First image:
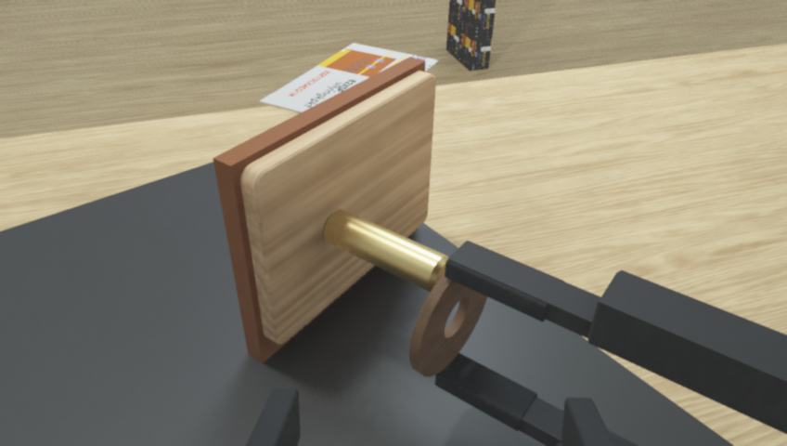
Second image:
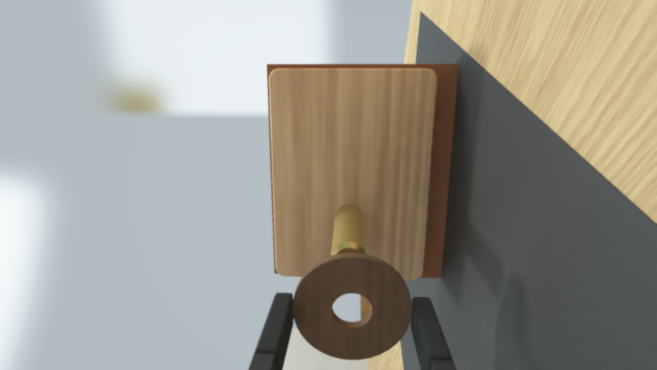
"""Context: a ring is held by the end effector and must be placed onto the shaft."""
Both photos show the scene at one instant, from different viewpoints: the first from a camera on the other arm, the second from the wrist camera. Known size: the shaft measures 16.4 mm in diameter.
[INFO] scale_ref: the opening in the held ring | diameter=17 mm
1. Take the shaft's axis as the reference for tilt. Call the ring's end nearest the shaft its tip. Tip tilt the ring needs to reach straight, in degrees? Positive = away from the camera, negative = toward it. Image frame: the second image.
+2°
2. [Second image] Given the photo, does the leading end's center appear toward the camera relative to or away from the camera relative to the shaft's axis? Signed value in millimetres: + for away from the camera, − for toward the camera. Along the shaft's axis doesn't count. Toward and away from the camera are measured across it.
15.3
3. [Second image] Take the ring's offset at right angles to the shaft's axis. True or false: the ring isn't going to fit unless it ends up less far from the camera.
True
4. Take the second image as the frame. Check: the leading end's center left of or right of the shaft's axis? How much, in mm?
1.5 mm right
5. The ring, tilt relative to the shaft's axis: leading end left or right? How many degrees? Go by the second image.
1° left
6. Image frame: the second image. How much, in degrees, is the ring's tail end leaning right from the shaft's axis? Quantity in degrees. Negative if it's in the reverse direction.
1
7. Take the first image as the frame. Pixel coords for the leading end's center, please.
(447,312)
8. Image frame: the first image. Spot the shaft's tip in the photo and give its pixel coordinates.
(443,276)
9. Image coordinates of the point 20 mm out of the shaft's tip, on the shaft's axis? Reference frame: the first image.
(486,296)
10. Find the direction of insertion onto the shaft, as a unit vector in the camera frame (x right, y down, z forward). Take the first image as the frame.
[-0.81, -0.35, 0.46]
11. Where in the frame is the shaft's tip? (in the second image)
(348,260)
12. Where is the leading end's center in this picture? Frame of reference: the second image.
(351,305)
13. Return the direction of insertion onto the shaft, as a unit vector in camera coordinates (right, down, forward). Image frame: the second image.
[0.06, -0.26, 0.96]
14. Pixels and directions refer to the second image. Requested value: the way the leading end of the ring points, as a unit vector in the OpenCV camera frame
[0.04, -0.30, 0.95]
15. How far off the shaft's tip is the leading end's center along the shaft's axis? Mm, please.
11.7 mm
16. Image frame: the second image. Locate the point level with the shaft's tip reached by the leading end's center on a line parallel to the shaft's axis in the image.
(351,291)
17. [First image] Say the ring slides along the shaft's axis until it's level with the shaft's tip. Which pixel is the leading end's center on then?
(422,300)
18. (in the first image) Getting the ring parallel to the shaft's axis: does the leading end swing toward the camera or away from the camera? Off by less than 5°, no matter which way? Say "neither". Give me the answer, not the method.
neither
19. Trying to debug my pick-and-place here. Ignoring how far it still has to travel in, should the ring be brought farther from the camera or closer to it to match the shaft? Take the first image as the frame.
Farther
